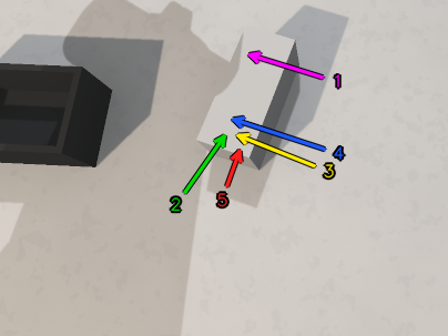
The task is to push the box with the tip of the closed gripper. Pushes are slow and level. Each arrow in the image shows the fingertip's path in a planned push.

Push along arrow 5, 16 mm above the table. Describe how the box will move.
It slides along with almost no turn.
